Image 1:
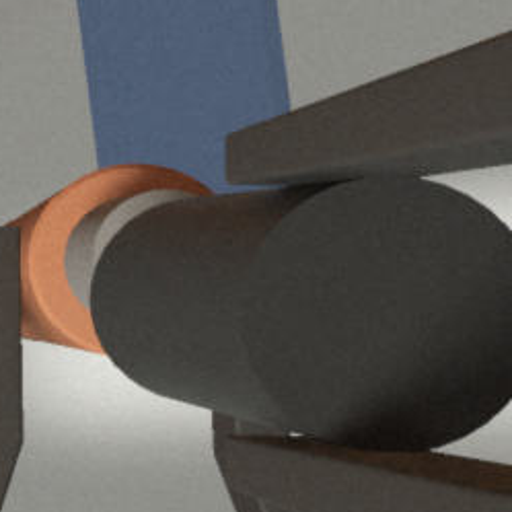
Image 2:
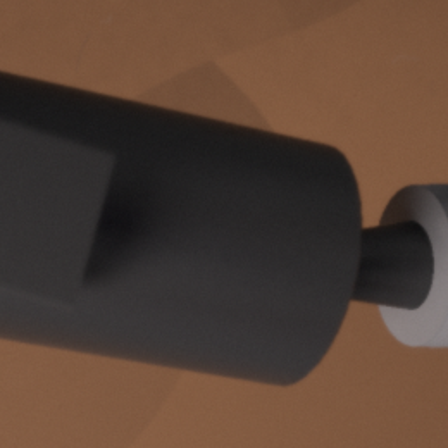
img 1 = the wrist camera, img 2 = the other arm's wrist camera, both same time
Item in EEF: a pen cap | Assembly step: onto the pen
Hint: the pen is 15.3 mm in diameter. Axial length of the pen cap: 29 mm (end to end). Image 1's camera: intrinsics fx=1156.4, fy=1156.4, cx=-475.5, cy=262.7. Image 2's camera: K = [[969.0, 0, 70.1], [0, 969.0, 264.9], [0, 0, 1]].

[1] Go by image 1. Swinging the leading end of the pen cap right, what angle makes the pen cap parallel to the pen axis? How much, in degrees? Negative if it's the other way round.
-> +10.4
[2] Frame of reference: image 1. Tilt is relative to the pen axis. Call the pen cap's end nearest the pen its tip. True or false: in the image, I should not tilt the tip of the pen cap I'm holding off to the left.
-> True
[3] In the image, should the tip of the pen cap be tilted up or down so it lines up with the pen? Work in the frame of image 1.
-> down
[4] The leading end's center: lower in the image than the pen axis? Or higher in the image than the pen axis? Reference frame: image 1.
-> Lower
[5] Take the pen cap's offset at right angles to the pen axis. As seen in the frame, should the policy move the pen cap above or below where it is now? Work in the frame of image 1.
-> Above
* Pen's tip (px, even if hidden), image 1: (190, 251)
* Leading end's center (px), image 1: (195, 299)
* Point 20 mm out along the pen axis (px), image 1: (256, 239)
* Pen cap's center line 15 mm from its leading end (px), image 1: (281, 306)
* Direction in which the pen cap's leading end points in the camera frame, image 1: [0.12, 0.00, 0.99]
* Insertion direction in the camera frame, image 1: [0.29, 0.04, 0.96]
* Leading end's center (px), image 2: (300, 265)
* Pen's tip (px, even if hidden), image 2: (299, 265)
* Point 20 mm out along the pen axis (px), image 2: (62, 265)
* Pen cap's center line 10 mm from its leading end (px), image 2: (180, 241)
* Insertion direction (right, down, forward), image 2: [0.99, 0.00, 0.16]
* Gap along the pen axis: 1.8 mm
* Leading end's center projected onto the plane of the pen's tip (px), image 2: (322, 265)
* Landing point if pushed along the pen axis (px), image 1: (190, 300)
